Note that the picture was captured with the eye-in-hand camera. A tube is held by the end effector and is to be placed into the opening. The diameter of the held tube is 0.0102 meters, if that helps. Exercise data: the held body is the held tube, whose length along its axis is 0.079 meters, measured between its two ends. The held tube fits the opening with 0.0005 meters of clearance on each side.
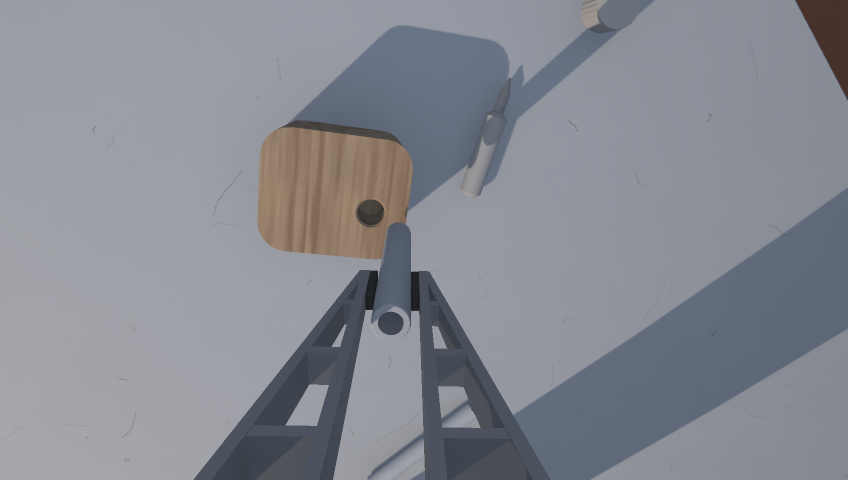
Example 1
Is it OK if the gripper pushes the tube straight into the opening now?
Not yet. Swing the tube's back end 6° to the right, pivoting on its leading end. Shift the tube 9.5 mm to the left and 9.1 mm toward the viewer. Then push it straight in.
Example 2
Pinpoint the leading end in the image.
(398, 234)
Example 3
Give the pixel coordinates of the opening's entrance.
(371, 212)
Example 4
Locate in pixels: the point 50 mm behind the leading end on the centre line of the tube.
(394, 280)
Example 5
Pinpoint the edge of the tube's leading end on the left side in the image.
(386, 236)
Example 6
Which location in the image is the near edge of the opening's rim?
(368, 200)
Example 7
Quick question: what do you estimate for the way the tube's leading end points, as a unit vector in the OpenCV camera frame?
[-0.01, -0.30, 0.95]
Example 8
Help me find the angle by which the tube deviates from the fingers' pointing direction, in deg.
0°
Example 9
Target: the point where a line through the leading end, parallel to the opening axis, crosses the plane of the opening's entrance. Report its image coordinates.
(397, 229)
